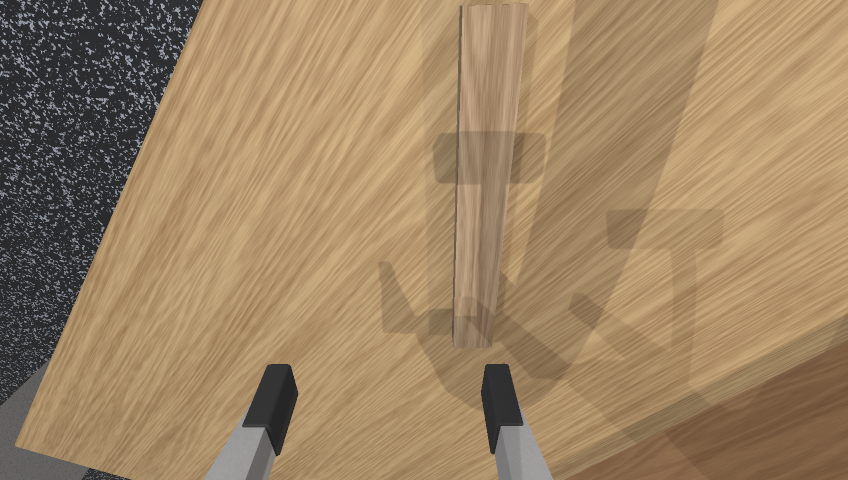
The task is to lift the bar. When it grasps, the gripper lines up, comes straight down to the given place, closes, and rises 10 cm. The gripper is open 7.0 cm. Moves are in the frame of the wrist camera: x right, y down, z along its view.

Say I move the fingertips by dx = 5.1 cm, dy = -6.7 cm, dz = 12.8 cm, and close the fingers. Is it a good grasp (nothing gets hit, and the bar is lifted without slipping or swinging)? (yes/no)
yes

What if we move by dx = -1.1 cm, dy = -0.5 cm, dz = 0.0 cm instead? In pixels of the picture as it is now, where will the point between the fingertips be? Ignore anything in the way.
(359, 365)

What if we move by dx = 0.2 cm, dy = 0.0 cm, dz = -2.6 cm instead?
(388, 412)
